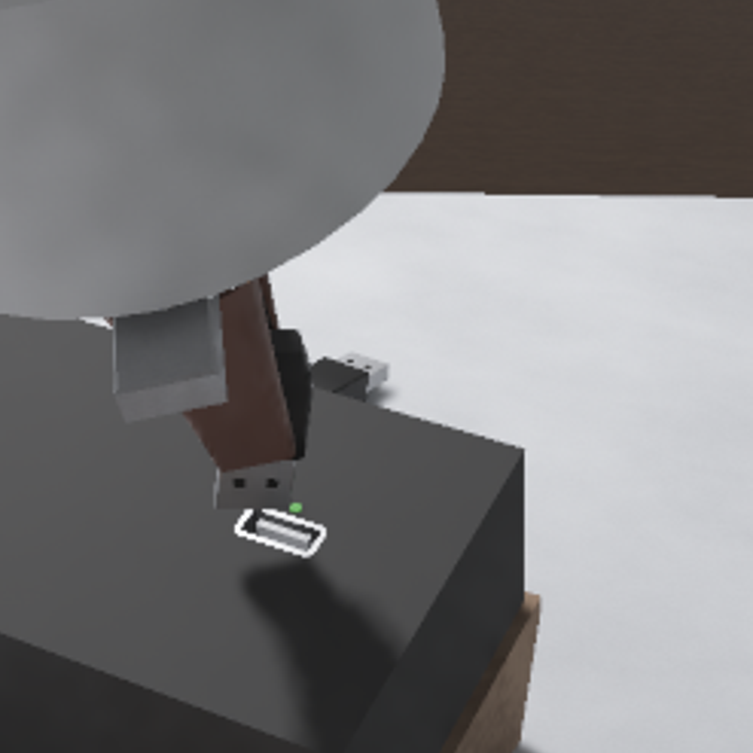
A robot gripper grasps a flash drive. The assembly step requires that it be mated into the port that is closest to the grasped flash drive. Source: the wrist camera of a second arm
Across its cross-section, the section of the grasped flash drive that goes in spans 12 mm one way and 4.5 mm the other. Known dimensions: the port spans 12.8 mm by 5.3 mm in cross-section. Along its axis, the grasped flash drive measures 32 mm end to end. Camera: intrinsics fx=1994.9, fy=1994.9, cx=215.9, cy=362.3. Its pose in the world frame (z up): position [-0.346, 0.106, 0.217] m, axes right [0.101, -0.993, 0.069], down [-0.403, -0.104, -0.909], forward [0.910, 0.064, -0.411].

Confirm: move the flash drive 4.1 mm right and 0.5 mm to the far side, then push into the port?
Not yet. Tilt the flash drive's back end 10° left and 6° to the near side, pivoting on its tip. Twist it 31° clockwise, as seen from its back end. Then make that move, and guide it straight in.
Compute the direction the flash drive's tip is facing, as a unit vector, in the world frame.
[0.18, 0.03, -0.98]
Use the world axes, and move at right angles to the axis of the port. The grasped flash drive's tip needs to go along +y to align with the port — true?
No
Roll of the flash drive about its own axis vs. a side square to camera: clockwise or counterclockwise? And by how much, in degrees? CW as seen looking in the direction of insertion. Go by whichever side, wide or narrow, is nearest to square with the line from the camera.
Counterclockwise, 7°
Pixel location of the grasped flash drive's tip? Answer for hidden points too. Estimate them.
(251, 502)
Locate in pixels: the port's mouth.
(280, 530)
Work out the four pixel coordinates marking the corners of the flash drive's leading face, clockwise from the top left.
(214, 492), (287, 494), (289, 512), (215, 509)
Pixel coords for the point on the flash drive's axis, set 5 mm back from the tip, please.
(254, 477)
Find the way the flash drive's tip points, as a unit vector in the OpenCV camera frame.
[-0.08, 0.82, 0.57]
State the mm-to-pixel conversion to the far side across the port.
4.4
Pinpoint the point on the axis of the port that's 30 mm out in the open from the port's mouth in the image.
(266, 396)
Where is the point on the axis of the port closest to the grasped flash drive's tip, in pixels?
(277, 497)
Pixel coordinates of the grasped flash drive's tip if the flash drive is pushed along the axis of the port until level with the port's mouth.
(255, 535)
